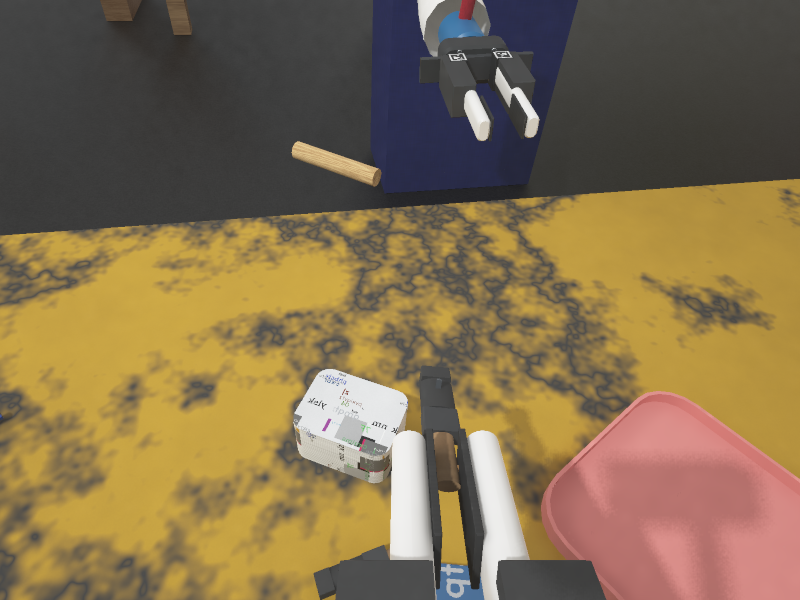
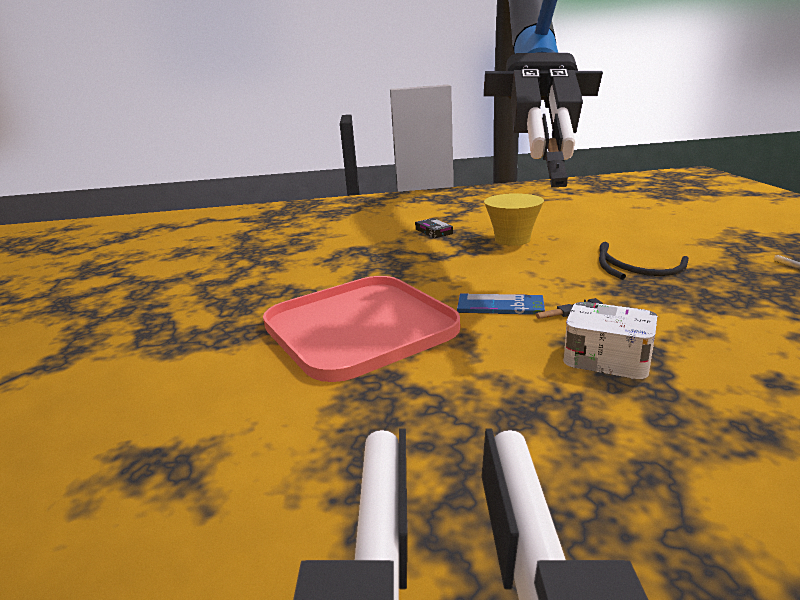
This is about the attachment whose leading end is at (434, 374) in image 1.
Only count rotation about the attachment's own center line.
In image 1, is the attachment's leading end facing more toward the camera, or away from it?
Away
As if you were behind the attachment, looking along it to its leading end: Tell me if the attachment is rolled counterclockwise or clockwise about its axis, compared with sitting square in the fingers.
Clockwise
